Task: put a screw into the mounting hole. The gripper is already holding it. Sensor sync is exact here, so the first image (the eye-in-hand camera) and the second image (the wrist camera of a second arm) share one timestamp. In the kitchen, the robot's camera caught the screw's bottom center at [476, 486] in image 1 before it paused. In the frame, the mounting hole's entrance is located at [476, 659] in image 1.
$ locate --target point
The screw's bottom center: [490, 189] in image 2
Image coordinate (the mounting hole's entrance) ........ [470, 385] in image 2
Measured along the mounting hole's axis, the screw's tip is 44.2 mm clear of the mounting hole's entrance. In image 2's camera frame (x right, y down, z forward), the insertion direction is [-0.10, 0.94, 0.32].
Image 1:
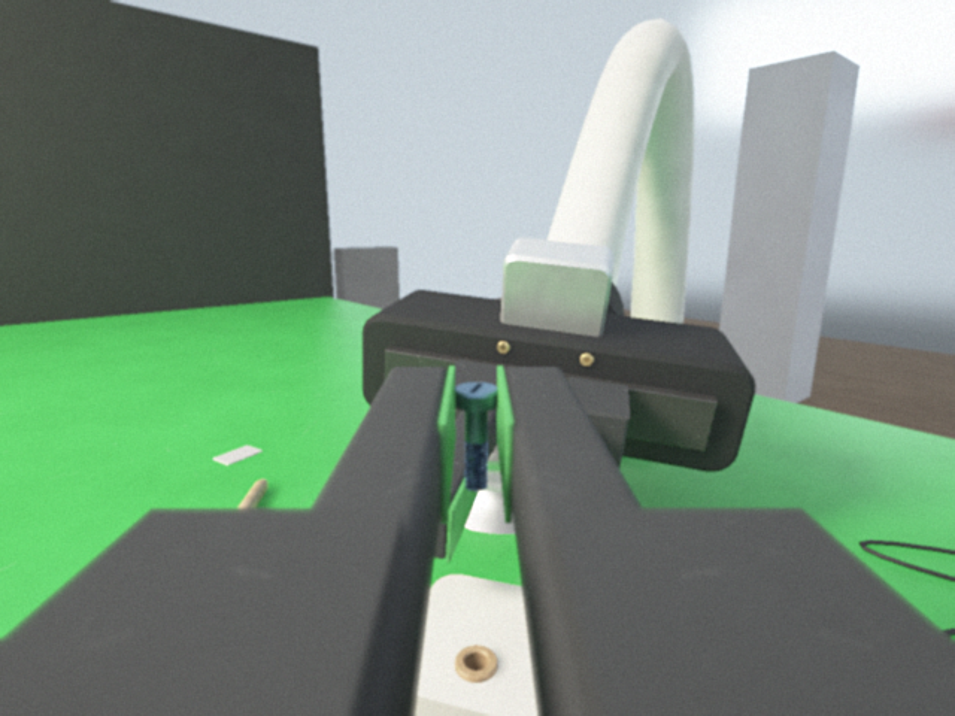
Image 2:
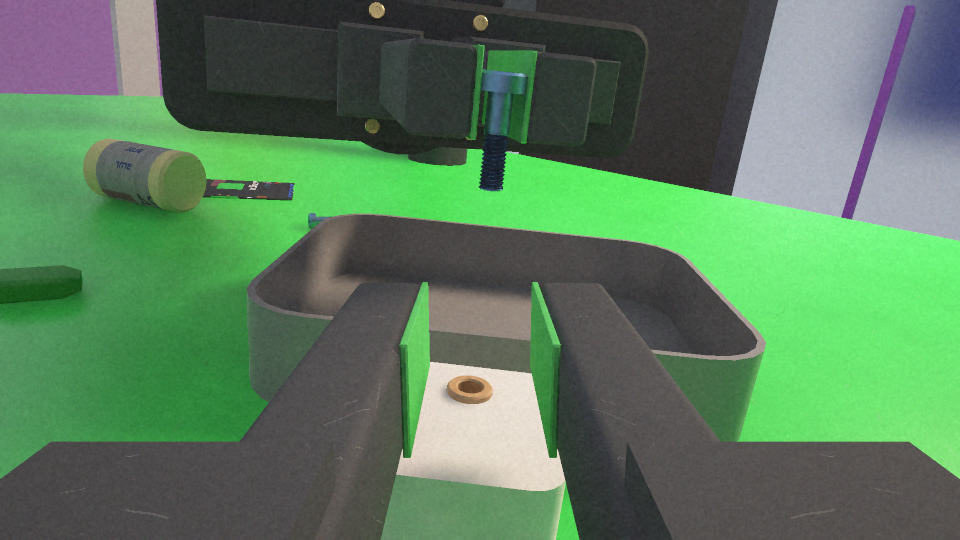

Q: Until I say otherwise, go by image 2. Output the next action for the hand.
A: It's lined up and straight, so slide it straight in.

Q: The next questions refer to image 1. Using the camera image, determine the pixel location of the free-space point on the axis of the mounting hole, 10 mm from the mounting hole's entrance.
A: [476, 623]

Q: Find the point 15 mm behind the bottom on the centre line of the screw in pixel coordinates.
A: [476, 420]

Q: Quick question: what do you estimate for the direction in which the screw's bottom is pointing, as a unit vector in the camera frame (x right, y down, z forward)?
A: [0.00, 0.97, 0.24]

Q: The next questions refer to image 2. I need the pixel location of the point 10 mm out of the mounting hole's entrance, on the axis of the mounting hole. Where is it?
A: [474, 345]

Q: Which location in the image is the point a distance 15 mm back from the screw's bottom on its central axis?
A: [498, 110]

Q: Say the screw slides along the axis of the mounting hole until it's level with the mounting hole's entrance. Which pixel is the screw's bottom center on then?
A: [470, 385]

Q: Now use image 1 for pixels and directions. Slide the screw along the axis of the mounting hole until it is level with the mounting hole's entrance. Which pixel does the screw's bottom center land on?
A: [476, 659]

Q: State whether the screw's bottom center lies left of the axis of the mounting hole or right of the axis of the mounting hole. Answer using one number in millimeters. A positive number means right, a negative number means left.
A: 0.0
